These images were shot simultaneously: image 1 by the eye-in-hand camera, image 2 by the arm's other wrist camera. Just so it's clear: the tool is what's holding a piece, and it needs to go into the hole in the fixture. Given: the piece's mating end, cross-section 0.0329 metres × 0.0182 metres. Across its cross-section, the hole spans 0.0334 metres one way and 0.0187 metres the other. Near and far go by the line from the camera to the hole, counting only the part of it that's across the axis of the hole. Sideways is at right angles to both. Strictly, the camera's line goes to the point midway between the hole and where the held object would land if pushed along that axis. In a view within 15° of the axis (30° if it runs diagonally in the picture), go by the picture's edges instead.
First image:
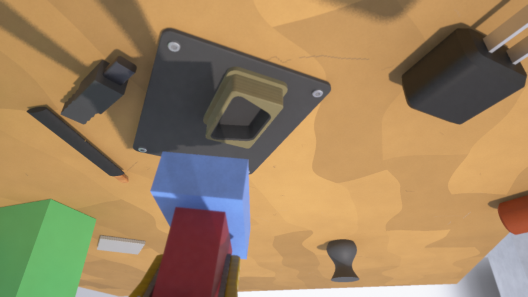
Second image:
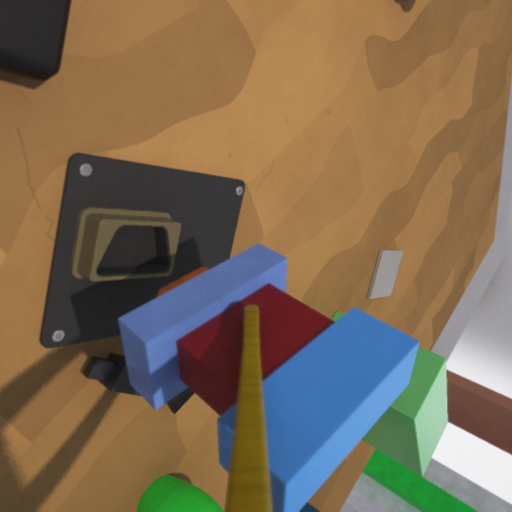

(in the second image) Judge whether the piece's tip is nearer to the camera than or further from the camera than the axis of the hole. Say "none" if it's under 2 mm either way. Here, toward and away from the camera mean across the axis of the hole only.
further
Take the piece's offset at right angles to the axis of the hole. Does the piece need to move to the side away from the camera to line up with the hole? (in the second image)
No
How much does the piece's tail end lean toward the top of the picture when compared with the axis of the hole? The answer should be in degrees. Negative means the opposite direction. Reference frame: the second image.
-6
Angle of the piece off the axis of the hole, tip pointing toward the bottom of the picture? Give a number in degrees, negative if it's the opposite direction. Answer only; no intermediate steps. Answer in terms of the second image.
-6
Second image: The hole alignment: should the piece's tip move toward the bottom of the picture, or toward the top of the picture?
up
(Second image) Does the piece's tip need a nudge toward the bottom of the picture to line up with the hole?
no
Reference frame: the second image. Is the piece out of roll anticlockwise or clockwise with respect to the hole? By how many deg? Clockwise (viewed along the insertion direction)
24 deg anticlockwise
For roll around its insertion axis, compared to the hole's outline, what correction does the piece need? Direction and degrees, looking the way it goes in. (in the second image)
Clockwise 24°
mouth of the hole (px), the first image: (241,123)
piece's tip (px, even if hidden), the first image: (218,177)
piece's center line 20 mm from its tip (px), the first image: (208,225)
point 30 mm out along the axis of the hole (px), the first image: (238,185)
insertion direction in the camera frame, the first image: [0.01, -0.85, 0.53]
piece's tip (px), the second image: (183,297)
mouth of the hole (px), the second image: (139,250)
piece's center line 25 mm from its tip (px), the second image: (232,332)
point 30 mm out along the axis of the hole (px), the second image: (190,275)
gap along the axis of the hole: 28.1 mm
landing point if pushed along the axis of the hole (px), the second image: (137,271)
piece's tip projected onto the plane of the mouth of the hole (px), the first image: (223,119)
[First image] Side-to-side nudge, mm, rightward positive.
8.4 mm
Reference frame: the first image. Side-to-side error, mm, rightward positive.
-8.4 mm
